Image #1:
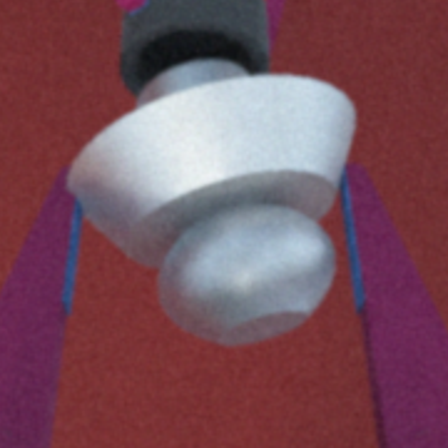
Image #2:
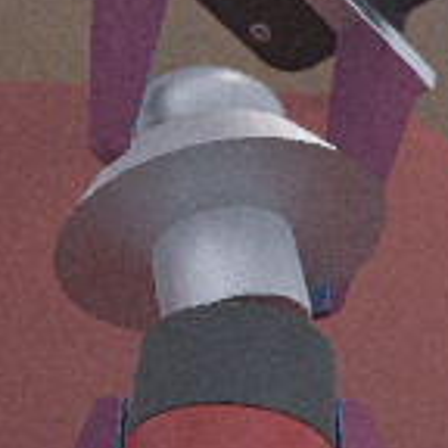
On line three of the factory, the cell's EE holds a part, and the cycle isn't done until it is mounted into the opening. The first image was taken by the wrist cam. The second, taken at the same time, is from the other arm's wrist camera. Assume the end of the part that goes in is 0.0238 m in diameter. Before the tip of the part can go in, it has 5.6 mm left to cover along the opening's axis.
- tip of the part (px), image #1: (193, 94)
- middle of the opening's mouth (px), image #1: (194, 73)
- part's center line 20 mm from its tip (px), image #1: (219, 182)
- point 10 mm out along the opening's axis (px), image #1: (194, 112)
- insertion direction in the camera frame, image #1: [0.00, -0.83, 0.56]
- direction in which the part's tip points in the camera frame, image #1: [-0.25, -0.85, 0.47]
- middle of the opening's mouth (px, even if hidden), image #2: (236, 360)
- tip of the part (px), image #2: (239, 331)
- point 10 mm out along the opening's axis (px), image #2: (240, 309)
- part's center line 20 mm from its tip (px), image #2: (218, 229)
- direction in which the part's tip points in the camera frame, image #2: [0.17, 0.85, -0.49]
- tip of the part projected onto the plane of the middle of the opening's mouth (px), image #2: (237, 361)
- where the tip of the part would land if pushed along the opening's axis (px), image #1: (193, 72)

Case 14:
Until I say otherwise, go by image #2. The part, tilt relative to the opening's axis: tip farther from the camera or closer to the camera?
farther

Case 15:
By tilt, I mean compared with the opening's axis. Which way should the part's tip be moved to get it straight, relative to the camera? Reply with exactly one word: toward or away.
toward

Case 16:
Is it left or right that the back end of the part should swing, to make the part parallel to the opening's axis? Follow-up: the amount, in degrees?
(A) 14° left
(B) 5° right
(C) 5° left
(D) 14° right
D

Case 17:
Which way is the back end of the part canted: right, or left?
It's canted left.

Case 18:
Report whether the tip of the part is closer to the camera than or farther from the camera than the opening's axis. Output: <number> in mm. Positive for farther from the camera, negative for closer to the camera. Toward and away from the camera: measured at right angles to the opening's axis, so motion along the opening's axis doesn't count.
0.1
